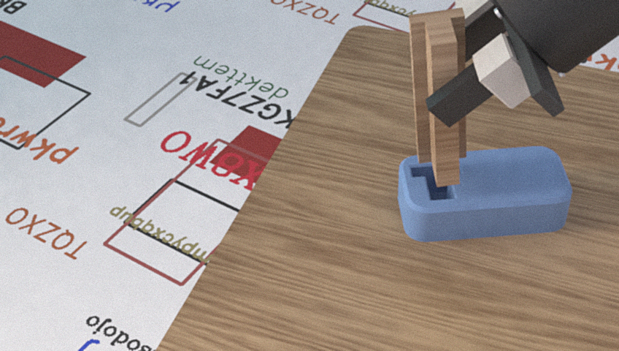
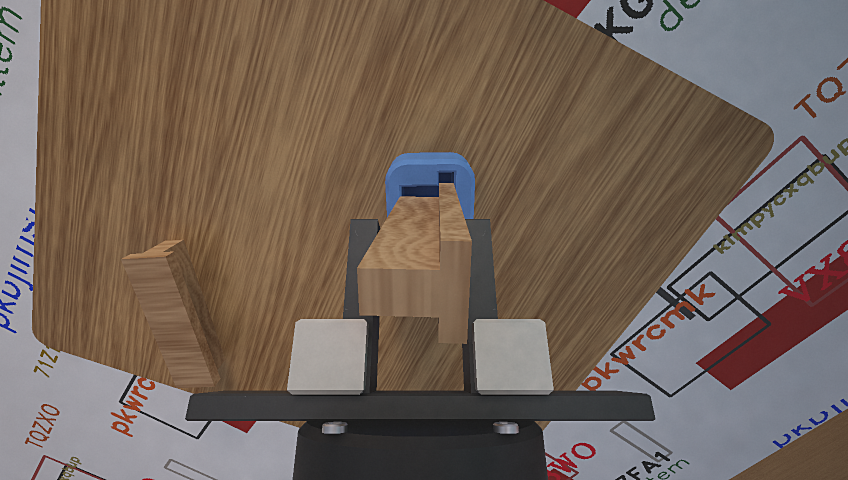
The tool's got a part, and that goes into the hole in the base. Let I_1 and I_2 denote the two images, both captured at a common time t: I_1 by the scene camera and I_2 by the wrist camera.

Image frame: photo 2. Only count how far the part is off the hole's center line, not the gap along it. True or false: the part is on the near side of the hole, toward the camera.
False
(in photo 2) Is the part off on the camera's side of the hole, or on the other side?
the other side
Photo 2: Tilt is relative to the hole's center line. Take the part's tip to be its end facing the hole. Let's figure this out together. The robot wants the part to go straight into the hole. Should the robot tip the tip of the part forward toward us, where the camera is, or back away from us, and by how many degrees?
Forward toward us, 5.4 degrees.
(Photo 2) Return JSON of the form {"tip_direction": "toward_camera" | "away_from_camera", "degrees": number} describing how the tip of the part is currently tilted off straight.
{"tip_direction": "away_from_camera", "degrees": 5.4}
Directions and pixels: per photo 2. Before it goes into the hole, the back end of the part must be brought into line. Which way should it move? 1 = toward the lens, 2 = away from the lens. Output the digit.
2
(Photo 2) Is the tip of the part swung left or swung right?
It's swung right.
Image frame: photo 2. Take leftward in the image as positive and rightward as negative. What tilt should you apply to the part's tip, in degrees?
1.7°
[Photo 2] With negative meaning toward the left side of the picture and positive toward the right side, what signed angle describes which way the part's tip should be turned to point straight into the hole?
-1.7°
